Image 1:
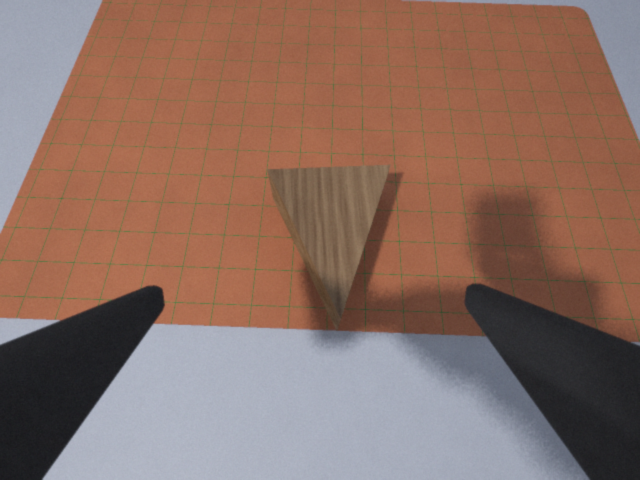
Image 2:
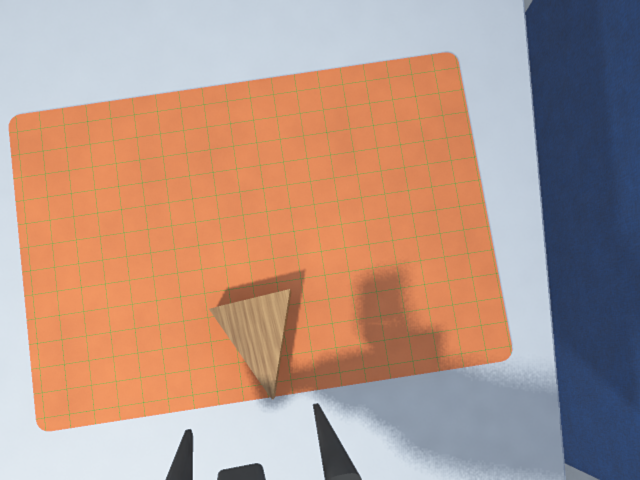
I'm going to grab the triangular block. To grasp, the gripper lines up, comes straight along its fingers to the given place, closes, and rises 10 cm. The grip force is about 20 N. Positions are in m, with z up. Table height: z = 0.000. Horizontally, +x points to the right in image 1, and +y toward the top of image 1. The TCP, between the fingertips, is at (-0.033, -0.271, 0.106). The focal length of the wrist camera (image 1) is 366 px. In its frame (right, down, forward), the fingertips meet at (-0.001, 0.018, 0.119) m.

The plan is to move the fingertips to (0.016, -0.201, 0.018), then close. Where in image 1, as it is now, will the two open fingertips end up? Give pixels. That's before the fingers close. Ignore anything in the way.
(317, 227) and (473, 226)

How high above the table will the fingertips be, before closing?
0.018 m

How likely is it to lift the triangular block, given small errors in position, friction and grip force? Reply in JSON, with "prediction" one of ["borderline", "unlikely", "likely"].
{"prediction": "unlikely"}

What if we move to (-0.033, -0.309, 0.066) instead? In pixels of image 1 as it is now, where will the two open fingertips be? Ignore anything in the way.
(185, 424) and (443, 422)

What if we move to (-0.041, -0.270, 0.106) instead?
(139, 295) and (440, 293)
